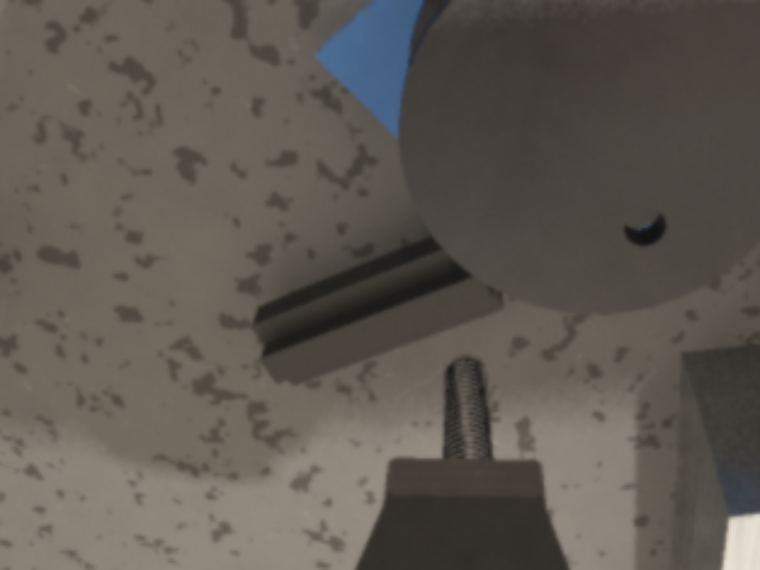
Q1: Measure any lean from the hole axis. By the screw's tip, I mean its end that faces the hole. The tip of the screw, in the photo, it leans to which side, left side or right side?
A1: left
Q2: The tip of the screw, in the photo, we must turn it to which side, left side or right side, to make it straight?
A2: right
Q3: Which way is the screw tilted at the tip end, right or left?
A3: Left
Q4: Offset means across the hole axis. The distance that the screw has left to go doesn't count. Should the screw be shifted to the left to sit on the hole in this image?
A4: No
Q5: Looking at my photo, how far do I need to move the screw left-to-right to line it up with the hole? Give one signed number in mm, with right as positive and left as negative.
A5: +39 mm
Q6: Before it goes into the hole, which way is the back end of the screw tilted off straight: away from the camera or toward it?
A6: The back end is tilted 9° toward the camera.
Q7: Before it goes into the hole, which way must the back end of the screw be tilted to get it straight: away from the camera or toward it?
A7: The back end must be tilted 9° away from the camera.
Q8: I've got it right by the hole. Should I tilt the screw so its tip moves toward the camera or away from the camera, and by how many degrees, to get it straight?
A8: Tip toward the camera, 9°
